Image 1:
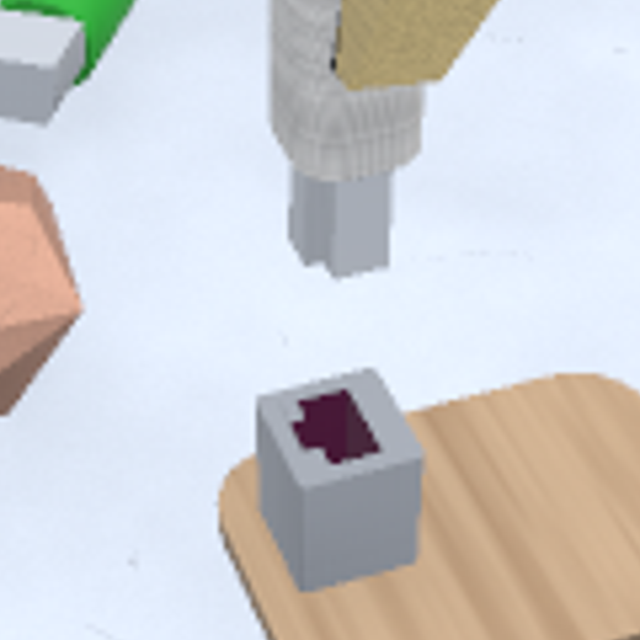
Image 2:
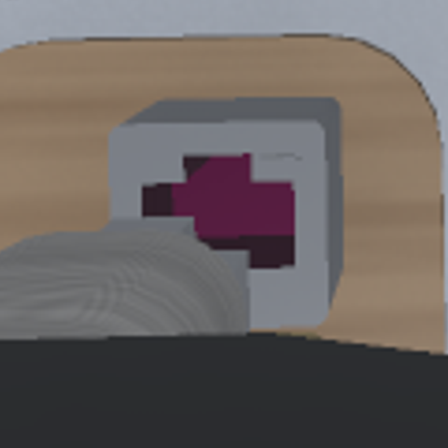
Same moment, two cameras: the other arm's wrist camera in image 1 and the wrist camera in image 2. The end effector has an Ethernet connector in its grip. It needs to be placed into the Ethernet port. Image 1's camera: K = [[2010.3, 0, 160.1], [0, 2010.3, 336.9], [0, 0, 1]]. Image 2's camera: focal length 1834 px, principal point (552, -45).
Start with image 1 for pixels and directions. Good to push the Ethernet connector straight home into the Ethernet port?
Yes. It's lined up and straight, so guide it straight in.
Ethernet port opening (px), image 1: (338, 426)
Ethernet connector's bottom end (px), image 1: (342, 244)
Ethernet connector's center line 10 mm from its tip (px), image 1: (344, 174)
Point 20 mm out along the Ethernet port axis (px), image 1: (341, 304)
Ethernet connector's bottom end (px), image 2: (157, 303)
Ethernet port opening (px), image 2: (218, 225)
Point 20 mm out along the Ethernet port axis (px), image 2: (179, 275)
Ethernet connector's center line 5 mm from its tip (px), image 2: (142, 321)
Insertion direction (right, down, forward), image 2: [-0.05, -0.02, 1.00]
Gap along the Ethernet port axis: 2.93 cm
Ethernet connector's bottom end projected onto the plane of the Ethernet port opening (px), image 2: (218, 224)
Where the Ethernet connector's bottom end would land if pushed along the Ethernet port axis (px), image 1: (338, 426)
